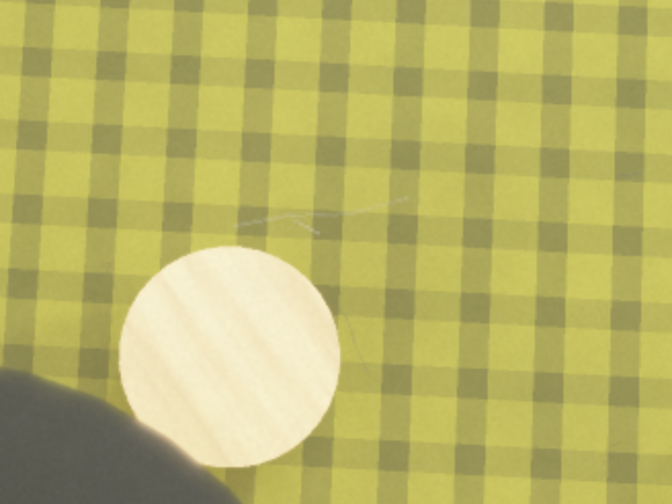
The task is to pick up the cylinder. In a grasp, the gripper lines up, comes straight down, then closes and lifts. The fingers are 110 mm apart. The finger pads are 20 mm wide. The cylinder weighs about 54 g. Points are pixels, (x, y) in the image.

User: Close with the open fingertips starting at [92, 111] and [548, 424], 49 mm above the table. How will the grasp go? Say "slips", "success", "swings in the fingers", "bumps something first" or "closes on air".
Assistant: slips
